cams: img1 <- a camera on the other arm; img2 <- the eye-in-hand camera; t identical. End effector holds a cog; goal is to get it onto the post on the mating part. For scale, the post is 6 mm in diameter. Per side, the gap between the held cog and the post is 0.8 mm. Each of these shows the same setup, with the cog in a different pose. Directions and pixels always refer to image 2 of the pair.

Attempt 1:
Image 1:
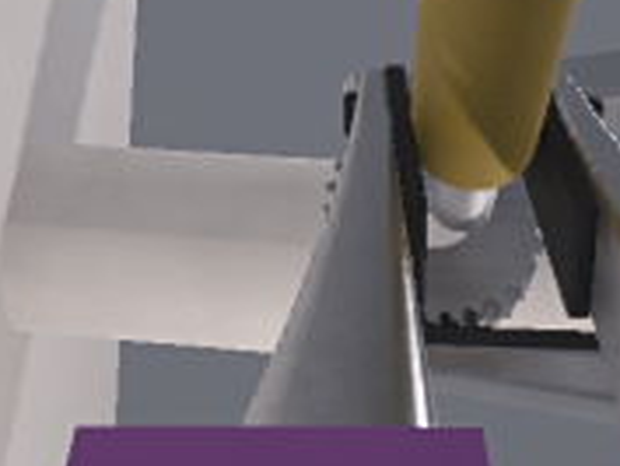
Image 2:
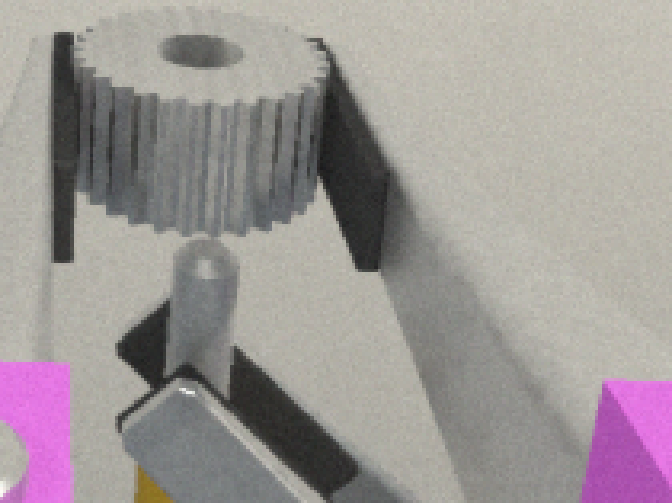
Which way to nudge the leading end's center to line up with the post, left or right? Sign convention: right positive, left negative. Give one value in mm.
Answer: 1.8
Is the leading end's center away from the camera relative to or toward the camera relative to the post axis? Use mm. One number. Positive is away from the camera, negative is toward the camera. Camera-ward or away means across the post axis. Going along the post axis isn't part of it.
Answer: 1.7
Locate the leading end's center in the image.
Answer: (191, 173)
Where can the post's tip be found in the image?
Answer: (206, 248)

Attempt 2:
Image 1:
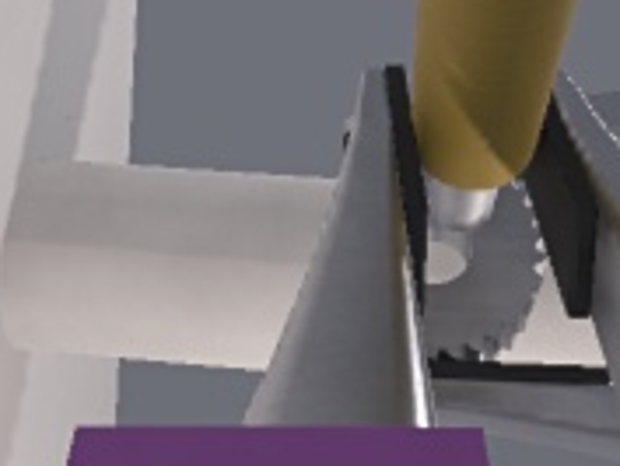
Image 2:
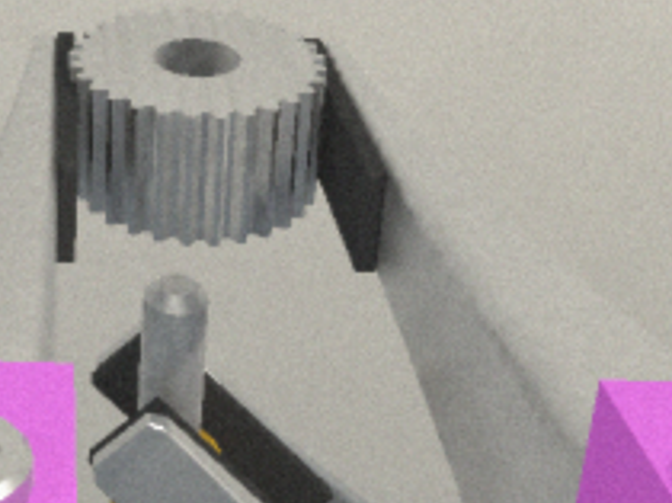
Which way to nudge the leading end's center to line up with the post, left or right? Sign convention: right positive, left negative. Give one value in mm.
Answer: -0.8
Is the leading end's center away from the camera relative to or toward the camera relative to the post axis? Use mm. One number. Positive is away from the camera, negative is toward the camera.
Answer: 2.1
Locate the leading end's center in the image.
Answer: (191, 176)
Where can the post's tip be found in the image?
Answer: (176, 284)

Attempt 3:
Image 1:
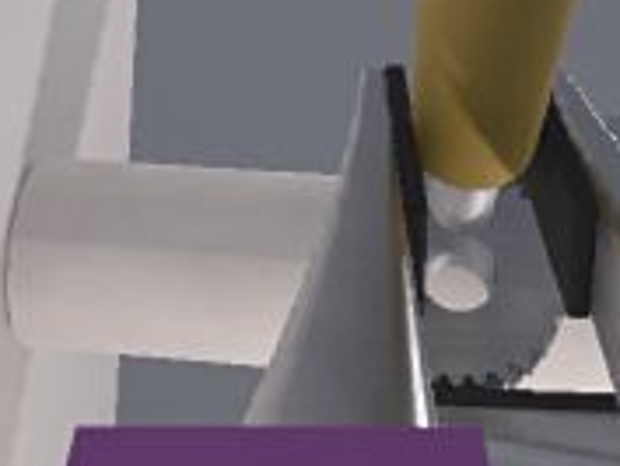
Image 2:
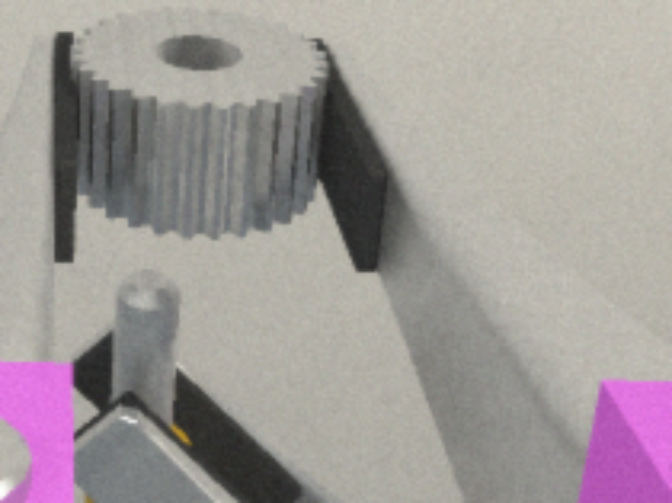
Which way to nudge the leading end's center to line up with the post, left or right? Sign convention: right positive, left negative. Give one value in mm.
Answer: -3.3
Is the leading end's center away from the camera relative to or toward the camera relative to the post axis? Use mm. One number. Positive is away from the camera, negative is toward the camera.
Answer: -0.2
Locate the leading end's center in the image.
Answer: (191, 174)
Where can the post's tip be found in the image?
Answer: (149, 279)

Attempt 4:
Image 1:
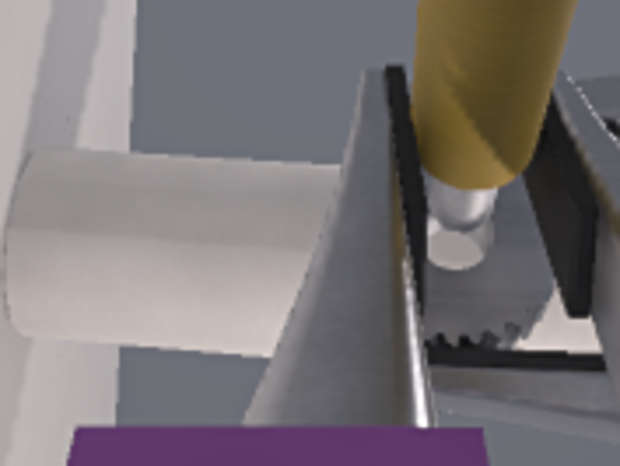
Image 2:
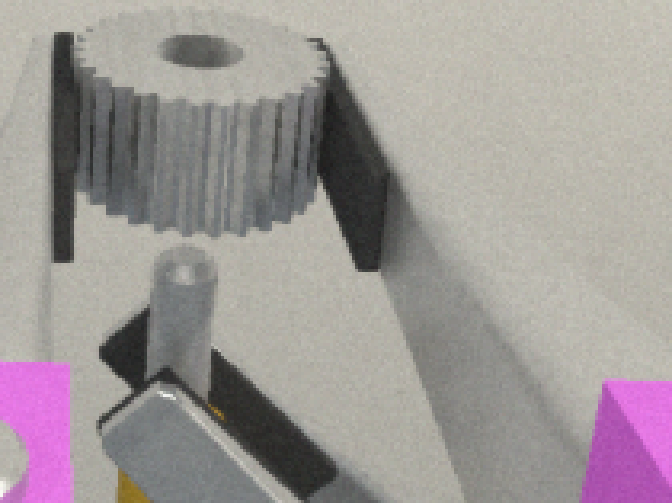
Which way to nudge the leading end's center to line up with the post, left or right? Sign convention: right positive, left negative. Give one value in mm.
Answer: 0.0
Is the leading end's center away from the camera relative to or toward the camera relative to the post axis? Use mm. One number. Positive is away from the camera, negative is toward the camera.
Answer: 0.0
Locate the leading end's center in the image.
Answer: (191, 173)
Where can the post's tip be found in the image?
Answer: (186, 254)
